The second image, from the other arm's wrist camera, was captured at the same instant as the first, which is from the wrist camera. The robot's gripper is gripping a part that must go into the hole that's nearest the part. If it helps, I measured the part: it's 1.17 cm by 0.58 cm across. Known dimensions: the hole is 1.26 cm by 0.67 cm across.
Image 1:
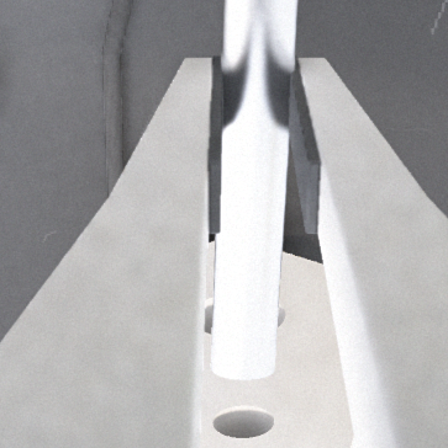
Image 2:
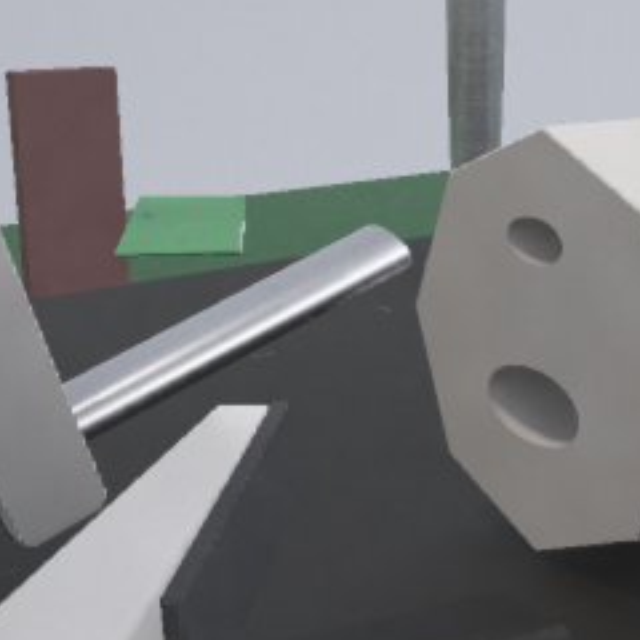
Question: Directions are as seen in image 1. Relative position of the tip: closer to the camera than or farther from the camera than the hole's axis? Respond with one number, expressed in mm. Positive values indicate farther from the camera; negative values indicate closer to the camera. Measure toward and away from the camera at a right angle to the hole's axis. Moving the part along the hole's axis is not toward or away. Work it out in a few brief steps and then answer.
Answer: Image 1: tip at (242, 368), hole at (243, 421)
Image 2: tip at (387, 246), hole at (534, 241)
Let g be the gap along the axis, d the offset away from image 1's camera, and s the offset to the right in image 1
s ≈ -0.4 mm
In image 1 it looks 8.8 mm out along the axis: 0.44 g + 0.9 d = 8.8
In image 2 it looks 19.0 mm out along the axis: 0.79 g + 0.19 d + 0.58 s = 19.0
Solving: g = 24.9 mm, d = -2.4 mm
Answer: -2.4
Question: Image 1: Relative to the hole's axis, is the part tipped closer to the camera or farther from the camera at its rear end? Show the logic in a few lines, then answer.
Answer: If it were straight, the part would be seen about 29° from end-on
It's seen about 49° from end-on
Its rear end leans 49 - 29 = 20° farther from the camera, so its tip points closer to the camera
Answer: Farther
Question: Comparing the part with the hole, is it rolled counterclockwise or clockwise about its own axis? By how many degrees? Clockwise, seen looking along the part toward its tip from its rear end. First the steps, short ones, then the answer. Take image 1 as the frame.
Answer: Across its tip, its midline runs from (211, 367) to (273, 368)
Matched to the hole, that would run from (211, 368) to (273, 368)
So it's rolled about 2° clockwise
Answer: 2 degrees clockwise
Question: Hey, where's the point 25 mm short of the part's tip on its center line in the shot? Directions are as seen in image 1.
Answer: (248, 250)
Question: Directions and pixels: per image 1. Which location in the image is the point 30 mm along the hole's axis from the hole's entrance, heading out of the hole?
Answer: (245, 341)
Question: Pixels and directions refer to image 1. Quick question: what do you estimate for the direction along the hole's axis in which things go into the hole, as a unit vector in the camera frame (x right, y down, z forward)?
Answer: [0.00, 0.78, 0.63]
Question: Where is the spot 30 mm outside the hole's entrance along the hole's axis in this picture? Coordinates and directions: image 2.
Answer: (350, 266)
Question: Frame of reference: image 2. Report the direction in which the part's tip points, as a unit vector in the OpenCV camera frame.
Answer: [0.76, -0.47, 0.45]
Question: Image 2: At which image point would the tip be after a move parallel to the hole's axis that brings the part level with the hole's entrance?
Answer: (536, 226)
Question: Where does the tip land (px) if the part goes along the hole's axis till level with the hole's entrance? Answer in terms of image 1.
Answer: (241, 432)
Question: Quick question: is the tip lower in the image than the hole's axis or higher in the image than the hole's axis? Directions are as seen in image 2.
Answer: Higher
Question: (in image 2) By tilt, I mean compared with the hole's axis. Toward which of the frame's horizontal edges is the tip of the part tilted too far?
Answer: Toward the top edge
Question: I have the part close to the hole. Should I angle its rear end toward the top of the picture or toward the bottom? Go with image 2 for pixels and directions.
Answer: Top
